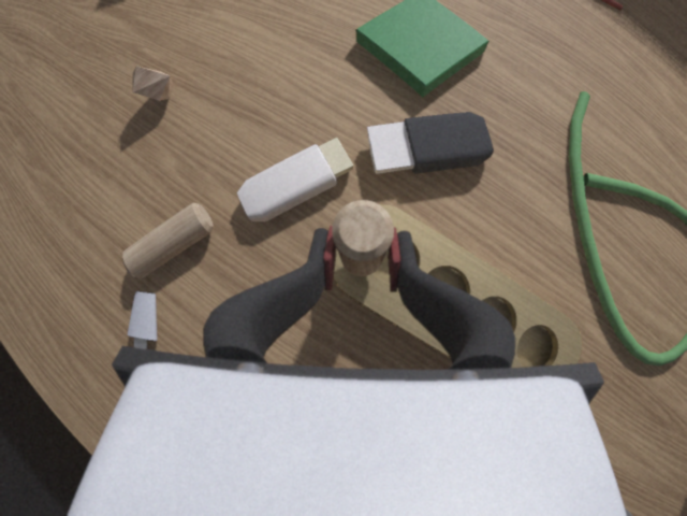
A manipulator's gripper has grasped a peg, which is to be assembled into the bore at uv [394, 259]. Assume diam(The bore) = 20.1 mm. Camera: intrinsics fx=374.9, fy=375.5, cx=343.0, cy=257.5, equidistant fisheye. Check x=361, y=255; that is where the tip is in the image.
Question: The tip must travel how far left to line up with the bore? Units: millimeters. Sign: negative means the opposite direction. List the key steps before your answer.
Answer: Tip at x=361, y=255, bore at x=394, y=259
Gap along the axis ≈ 6.7 mm
Pushed straight in, it lands at x=361, y=258
Its miss has a component of 33.2 px left
Scale that way ≈ 2.57 px/mm
Offset = 33.2 / 2.57 = 12.9 mm
Final answer: -12.9
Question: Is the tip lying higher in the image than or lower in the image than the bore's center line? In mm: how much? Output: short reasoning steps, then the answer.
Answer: Tip at x=361, y=255, bore at x=394, y=259
Gap along the axis ≈ 6.7 mm
Pushed straight in, it lands at x=361, y=258
Its miss has a component of 1.6 px toward the top of the picture
Scale that way ≈ 2.56 px/mm
Offset = 1.6 / 2.56 = 0.6 mm
Final answer: 0.6 mm higher
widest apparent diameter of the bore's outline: 51 px
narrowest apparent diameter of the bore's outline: 50 px
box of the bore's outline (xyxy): [369, 234, 420, 285]
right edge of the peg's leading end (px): x=377, y=255
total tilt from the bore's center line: 0°
